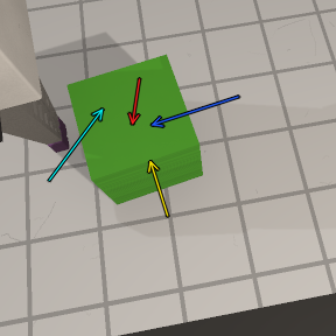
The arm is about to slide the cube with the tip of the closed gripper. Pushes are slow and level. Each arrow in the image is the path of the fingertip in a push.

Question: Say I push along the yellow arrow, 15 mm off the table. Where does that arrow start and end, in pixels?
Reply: From (167, 215) to (150, 161)

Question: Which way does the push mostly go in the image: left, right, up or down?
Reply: up

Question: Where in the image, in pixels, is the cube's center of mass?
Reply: (140, 133)

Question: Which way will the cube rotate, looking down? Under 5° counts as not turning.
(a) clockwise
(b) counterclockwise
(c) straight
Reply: c
